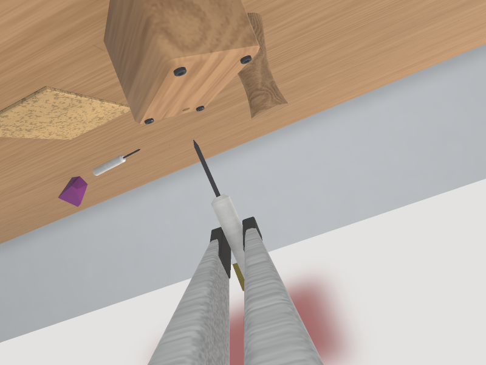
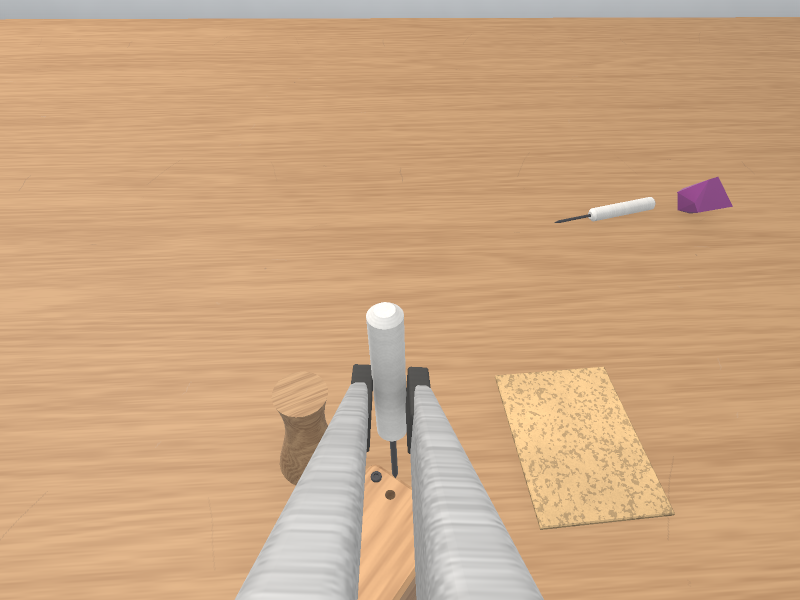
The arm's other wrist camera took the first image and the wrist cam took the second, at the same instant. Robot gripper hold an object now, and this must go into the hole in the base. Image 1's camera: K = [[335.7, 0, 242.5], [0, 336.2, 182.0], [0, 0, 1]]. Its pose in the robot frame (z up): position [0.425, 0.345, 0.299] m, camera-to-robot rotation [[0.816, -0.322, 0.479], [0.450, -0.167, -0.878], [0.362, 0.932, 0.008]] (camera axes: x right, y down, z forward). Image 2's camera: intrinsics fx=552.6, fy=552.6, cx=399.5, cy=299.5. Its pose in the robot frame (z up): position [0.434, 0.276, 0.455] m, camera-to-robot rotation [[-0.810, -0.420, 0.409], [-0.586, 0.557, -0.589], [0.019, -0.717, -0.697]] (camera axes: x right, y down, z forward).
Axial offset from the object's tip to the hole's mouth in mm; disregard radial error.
15.0 mm
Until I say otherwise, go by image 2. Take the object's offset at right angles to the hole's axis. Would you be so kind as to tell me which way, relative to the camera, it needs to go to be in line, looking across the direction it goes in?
Away from the camera
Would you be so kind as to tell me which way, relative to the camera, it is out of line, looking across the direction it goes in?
Toward the camera
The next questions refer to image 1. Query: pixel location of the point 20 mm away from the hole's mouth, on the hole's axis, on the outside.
[201, 148]
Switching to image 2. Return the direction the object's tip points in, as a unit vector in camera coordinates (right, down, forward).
[0.03, 0.72, 0.69]
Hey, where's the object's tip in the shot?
[395, 477]
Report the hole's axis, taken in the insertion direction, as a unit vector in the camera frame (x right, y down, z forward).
[-0.02, 0.72, 0.70]
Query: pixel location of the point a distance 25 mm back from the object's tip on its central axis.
[392, 439]
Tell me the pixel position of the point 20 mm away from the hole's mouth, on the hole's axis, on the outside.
[390, 467]
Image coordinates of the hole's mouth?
[390, 494]
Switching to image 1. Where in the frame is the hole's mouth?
[186, 109]
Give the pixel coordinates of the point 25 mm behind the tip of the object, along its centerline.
[214, 187]
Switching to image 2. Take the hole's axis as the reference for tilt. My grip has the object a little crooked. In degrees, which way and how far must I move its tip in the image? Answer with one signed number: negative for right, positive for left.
3°
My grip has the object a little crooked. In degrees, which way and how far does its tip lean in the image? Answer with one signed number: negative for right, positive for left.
-3°
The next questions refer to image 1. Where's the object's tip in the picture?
[193, 139]
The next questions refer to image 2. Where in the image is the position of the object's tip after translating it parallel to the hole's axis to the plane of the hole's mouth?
[394, 497]
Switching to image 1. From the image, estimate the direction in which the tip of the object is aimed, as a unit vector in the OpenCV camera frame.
[-0.41, -0.91, -0.01]
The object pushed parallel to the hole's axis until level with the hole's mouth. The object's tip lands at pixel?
[182, 110]
